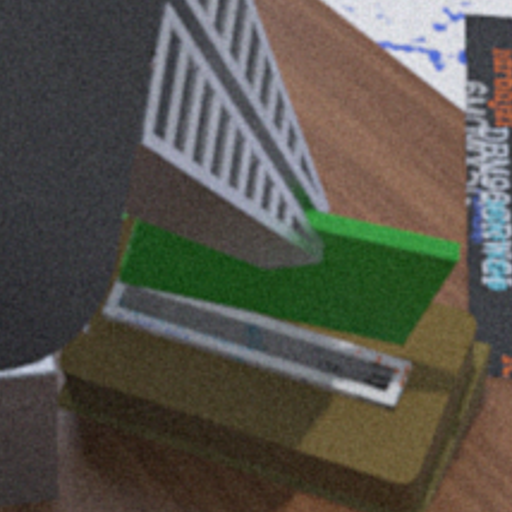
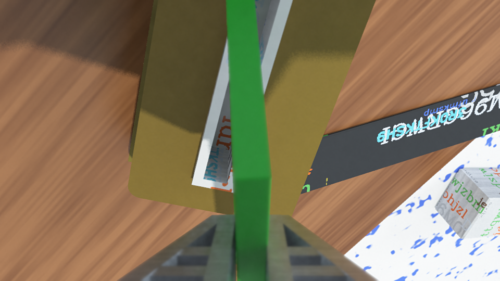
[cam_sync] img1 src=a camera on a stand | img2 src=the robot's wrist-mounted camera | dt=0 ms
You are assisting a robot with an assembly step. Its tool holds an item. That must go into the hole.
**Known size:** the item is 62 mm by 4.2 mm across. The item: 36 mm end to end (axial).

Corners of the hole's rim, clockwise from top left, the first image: (126, 283), (396, 369), (386, 392), (116, 306)
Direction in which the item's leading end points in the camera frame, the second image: [-0.06, -0.78, 0.62]
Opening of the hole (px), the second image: (246, 67)

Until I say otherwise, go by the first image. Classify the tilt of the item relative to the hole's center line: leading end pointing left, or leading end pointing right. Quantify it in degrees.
Left, 17.2°

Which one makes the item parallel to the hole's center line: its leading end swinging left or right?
Right
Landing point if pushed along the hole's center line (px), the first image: (267, 341)
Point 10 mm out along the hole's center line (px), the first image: (250, 315)
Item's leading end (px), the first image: (262, 306)
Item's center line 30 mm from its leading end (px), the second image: (249, 261)
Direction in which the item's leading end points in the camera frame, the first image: [-0.15, 0.36, 0.92]

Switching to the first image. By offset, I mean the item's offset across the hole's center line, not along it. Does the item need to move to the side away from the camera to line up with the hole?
Yes

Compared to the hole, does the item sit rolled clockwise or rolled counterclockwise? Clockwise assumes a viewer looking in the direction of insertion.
Counterclockwise

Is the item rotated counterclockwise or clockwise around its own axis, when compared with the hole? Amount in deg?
Counterclockwise, 14.3°
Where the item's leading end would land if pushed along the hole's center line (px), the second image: (242, 80)
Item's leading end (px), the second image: (241, 119)
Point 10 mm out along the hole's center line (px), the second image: (245, 90)
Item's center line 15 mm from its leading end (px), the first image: (279, 270)
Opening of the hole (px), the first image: (253, 337)
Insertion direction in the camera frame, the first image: [0.15, 0.35, 0.93]
